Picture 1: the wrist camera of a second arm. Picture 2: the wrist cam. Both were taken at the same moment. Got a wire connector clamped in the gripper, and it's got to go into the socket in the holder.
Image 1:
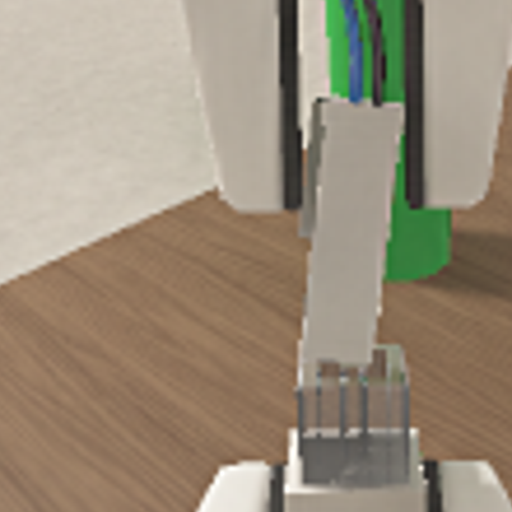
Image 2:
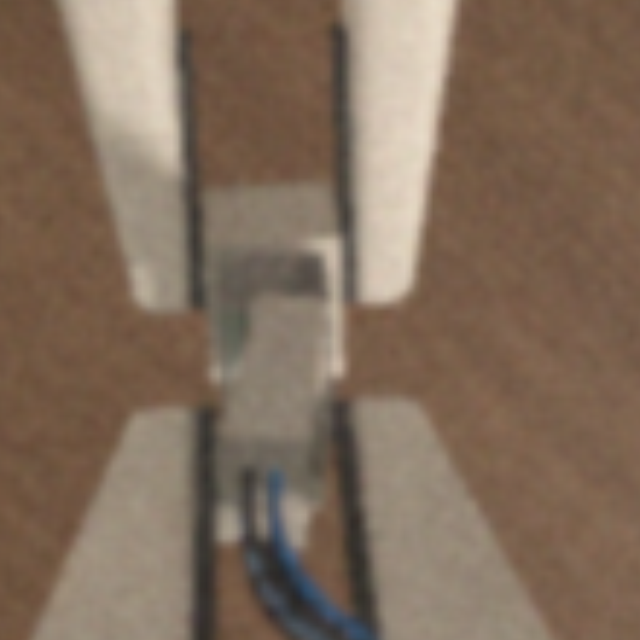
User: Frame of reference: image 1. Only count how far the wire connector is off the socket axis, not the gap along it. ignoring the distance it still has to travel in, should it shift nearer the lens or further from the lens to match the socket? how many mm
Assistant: further from the lens, 5 mm
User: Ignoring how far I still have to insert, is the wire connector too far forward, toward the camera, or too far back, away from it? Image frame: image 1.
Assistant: It's too far forward.
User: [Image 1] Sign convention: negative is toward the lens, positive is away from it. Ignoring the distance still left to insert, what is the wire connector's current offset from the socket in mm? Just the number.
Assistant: -5
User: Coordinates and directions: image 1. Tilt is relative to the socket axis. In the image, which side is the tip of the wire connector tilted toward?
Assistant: Left
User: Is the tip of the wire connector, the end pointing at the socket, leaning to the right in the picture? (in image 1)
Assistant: No
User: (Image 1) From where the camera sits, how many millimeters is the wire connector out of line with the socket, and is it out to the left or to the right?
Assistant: 1 mm, to the left
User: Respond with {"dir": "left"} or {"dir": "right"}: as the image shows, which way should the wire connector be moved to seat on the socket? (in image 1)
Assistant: {"dir": "right"}
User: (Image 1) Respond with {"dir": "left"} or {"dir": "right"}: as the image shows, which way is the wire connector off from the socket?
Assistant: {"dir": "left"}
